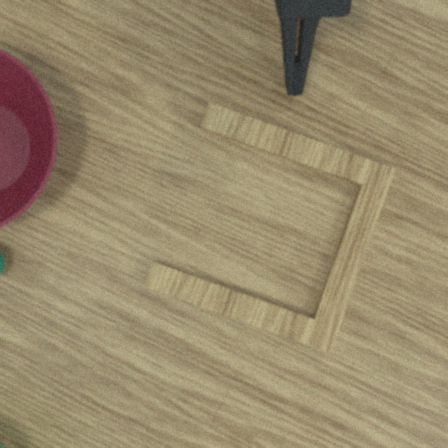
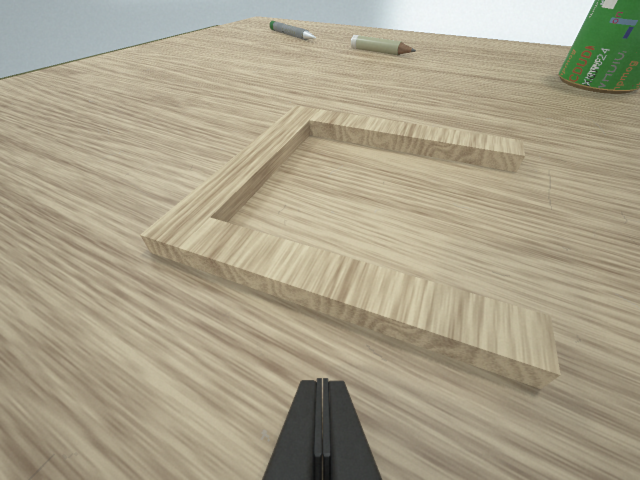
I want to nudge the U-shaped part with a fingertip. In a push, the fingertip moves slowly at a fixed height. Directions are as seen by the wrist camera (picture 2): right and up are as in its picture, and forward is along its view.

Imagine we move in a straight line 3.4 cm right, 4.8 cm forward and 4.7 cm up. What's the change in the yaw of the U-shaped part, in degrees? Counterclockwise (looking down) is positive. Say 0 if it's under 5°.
12

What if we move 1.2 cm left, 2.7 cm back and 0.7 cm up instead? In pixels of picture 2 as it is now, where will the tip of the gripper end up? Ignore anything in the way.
(270, 442)

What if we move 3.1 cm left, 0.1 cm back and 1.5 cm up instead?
(221, 355)
